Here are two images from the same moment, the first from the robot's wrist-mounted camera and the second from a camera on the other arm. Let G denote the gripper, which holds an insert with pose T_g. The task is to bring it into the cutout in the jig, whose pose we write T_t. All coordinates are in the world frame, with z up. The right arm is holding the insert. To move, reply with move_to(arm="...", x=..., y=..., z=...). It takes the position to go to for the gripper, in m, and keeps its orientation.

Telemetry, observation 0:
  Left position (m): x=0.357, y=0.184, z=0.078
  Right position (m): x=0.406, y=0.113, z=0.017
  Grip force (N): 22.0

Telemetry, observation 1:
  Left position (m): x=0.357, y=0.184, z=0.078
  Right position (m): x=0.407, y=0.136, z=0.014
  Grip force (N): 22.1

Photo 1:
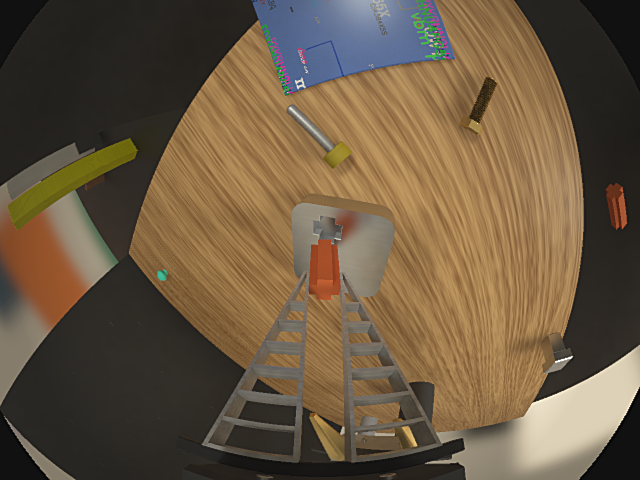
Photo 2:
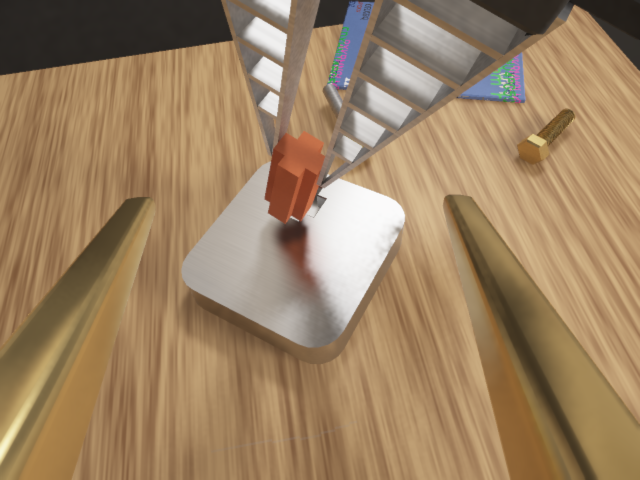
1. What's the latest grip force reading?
22.1 N

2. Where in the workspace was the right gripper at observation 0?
x=0.406, y=0.113, z=0.017

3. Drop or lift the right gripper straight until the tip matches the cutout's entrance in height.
move_to(arm="right", x=0.407, y=0.136, z=0.005)
